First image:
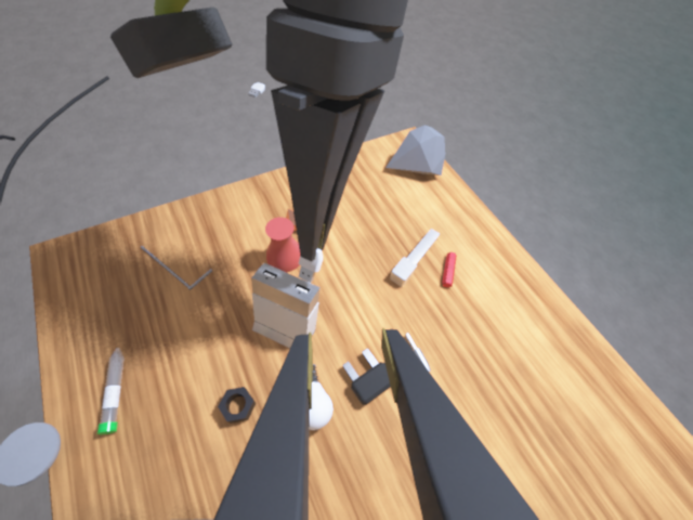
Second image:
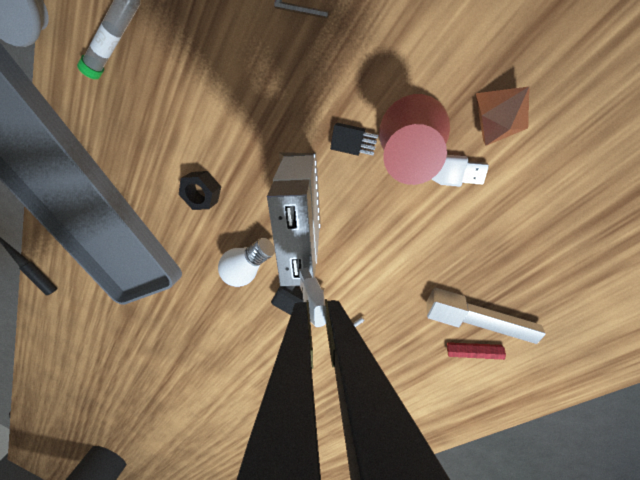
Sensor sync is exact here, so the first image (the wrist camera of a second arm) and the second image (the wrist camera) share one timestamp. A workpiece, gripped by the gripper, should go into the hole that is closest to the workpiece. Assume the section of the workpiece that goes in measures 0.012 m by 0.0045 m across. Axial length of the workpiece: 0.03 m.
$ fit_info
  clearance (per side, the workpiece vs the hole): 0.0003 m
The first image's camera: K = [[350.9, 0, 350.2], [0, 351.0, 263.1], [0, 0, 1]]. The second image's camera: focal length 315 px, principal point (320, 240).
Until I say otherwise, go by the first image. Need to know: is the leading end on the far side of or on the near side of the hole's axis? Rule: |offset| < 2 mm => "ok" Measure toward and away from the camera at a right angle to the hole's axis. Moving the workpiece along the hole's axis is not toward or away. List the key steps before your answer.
The first image: leading end at (305, 279), hole at (302, 288)
The second image: leading end at (303, 277), hole at (297, 268)
Let g be the gap along the axis, d the offset away from the first image's camera, and s the offset to the right in the first image
s ≈ 2.0 mm
In the first image it looks 7.8 mm out along the axis: 0.61 g + 0.79 d = 7.8
In the second image it looks 3.9 mm out along the axis: 0.59 g - 0.49 d + 0.64 s = 3.9
Solving: g = 7.7 mm, d = 3.9 mm
=> far side
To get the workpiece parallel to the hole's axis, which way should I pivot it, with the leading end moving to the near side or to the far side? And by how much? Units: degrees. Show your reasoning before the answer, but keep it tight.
If it were straight, the workpiece would be seen about 39° from end-on
It's seen about 56° from end-on
Its rear end leans 56 - 39 = 17° to the far side, so its leading end points to the near side
=> far side, 17°
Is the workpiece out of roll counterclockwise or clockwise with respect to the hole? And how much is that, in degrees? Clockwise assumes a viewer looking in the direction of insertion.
clockwise, 3°
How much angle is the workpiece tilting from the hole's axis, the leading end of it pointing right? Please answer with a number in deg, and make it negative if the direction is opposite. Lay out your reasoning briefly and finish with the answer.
Leading end at (305, 279)
10 mm back along its center line: (308, 269)
If it were straight, that would be at (306, 271)
The difference has a component of 1.9 px right
At about 1.25 px/mm, that's 1.9 / 1.25 = 1.5 mm
Its rear end leans asin(1.5 / 10) = 9° that way, so its leading end points left
=> -9
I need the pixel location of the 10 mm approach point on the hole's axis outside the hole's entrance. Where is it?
(303, 280)
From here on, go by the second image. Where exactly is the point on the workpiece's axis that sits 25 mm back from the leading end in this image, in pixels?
(317, 309)
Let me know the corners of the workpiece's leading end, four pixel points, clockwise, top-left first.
(299, 268), (307, 267), (308, 285), (300, 287)
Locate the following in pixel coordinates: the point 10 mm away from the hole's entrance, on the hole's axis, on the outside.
(295, 279)
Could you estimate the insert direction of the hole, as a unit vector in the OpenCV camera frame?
[0.03, -0.51, 0.86]
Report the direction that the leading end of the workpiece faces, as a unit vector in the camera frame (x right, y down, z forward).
[-0.29, -0.49, 0.82]
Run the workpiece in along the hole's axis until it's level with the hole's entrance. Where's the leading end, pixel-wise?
(305, 268)
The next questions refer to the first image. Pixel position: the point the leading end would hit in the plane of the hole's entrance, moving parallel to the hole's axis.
(305, 284)
